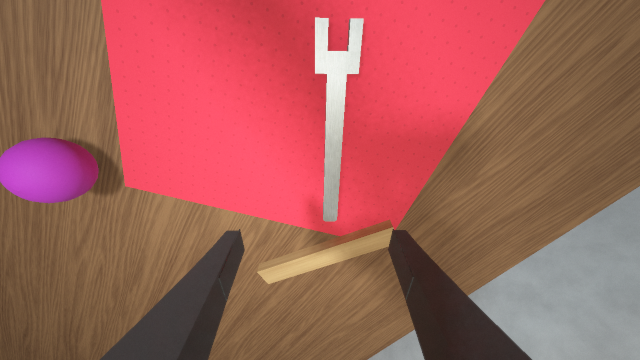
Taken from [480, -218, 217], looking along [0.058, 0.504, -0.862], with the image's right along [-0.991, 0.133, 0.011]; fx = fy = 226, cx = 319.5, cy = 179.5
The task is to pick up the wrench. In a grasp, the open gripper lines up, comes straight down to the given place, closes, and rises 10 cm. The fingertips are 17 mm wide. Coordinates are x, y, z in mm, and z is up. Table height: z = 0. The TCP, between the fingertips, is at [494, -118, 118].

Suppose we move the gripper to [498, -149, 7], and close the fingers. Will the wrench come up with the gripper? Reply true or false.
true

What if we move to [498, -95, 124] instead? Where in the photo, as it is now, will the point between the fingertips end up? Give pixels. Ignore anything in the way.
[315, 274]

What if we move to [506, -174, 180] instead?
[235, 266]

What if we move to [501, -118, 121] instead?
[304, 244]

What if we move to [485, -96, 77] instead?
[331, 221]

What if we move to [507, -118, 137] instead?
[292, 269]

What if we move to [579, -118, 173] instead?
[113, 357]

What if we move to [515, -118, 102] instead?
[285, 225]
